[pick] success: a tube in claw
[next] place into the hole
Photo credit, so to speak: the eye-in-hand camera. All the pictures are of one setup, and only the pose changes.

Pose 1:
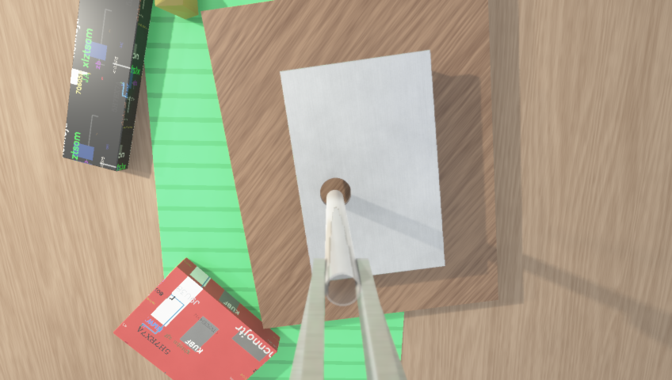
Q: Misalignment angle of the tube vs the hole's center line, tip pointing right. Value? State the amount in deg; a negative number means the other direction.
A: 0
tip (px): (334, 198)

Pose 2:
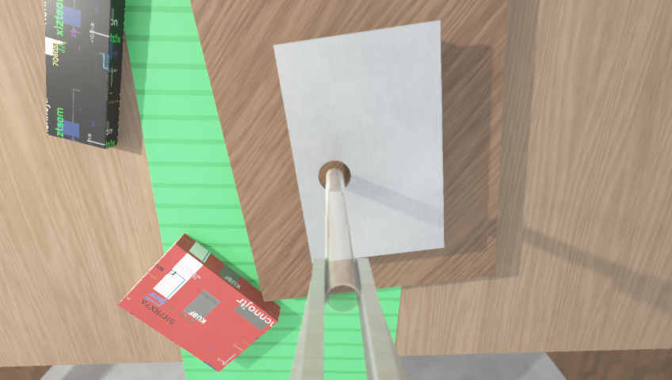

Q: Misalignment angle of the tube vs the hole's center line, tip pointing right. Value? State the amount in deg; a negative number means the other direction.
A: 0
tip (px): (334, 176)
